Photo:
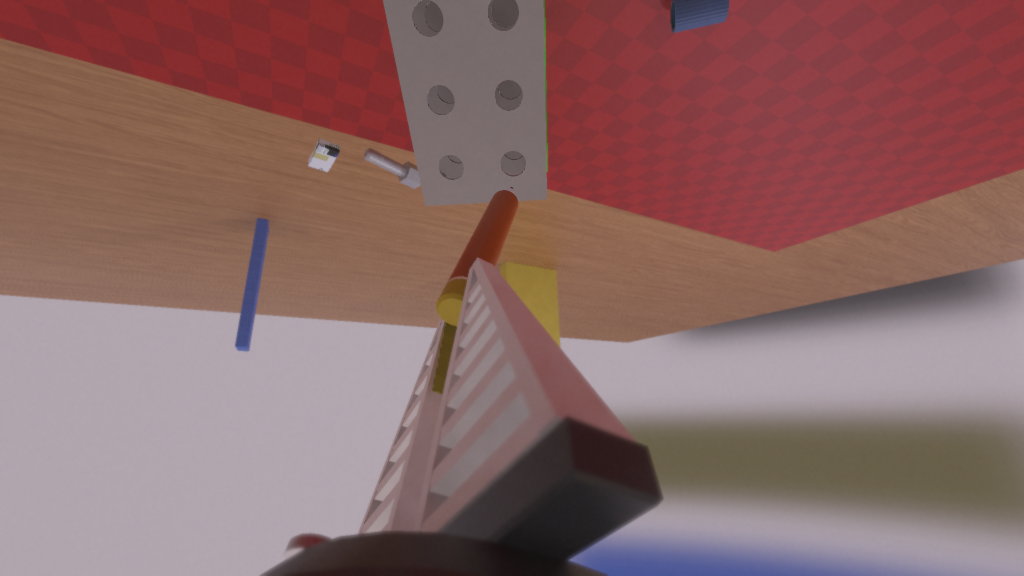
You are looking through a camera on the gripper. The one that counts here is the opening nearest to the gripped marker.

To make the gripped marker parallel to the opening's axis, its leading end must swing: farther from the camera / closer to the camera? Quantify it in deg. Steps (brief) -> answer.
Leading end at (511, 188)
50 mm back along its center line: (487, 240)
If it were straight, that would be at (508, 243)
The difference has a component of 0.5 px closer to the camera
At about 2.52 px/mm, that's 0.5 / 2.52 = 0.2 mm
Its rear end leans asin(0.2 / 50) = 0° that way
So: 0°
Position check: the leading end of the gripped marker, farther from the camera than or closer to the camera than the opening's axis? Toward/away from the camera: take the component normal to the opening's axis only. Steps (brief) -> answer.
Leading end at (511, 188), opening at (513, 163)
Gap along the axis ≈ 11.0 mm
Pushed straight in, it lands at (512, 179)
Its miss has a component of 15.3 px farther from the camera
Scale that way ≈ 2.11 px/mm
Offset = 15.3 / 2.11 = 7.3 mm
So: farther
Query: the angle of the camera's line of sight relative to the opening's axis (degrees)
19°
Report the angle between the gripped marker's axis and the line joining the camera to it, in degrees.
23°
